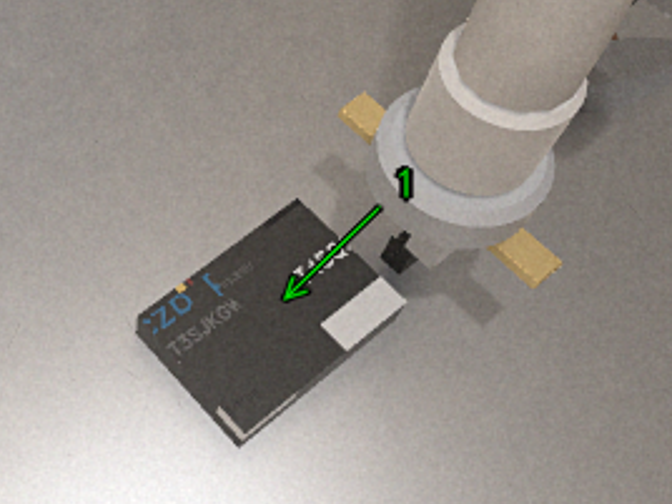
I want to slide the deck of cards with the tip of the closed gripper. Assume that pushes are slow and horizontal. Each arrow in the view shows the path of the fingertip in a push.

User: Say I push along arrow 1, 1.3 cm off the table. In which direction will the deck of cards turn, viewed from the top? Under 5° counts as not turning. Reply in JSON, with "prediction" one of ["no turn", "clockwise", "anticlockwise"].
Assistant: {"prediction": "no turn"}
